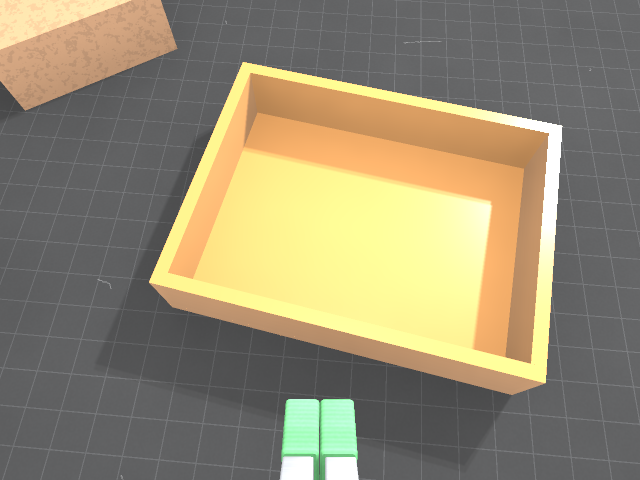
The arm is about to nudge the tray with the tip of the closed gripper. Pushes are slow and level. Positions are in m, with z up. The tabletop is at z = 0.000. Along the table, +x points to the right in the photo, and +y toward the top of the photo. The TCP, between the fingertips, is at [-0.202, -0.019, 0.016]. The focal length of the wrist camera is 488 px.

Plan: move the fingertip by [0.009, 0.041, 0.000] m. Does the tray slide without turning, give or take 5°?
Yes.

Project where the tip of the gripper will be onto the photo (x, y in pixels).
[348, 280]
